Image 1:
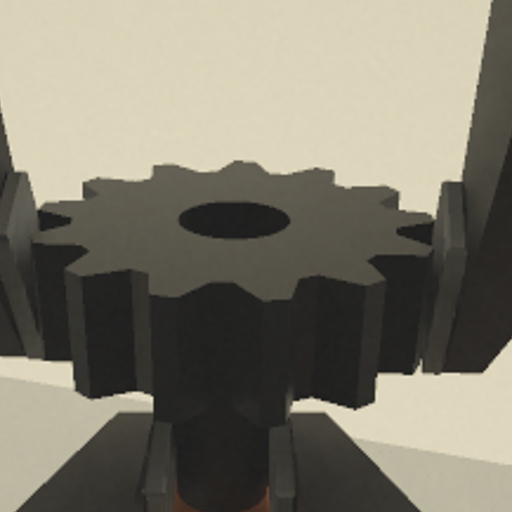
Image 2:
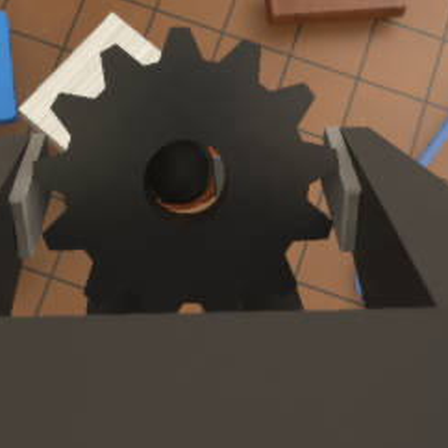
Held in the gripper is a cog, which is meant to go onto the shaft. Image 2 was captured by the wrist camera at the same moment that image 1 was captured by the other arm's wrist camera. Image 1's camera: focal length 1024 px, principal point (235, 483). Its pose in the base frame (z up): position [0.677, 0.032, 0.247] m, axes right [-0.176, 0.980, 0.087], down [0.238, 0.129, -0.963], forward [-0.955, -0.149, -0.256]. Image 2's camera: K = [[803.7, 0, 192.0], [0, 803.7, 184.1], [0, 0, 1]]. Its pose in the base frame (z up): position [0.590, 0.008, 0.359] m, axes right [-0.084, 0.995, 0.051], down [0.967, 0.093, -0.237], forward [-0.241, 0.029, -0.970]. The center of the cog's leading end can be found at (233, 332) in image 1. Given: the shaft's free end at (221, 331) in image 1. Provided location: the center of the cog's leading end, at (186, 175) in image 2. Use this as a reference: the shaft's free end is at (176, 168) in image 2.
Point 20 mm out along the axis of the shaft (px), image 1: (219, 163)
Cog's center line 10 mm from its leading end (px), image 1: (233, 251)
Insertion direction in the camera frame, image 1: [0.00, 0.83, 0.56]
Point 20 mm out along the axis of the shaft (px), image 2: (173, 180)
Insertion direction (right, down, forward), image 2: [0.00, -0.10, 0.99]
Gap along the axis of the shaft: 0.4 mm
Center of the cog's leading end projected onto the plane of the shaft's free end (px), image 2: (186, 175)
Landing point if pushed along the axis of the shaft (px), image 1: (233, 335)

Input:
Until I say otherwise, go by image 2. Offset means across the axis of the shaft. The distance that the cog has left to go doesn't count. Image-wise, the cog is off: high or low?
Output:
Low

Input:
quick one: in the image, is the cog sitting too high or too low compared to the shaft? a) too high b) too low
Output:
b

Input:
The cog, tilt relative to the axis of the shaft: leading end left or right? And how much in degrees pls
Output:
1° left

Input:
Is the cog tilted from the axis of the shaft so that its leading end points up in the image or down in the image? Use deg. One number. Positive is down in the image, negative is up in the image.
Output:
+1

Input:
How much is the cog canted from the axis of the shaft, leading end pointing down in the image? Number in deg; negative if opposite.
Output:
+1

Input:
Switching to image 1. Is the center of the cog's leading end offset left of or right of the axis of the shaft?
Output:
Right

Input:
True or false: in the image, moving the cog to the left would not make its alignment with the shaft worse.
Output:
True
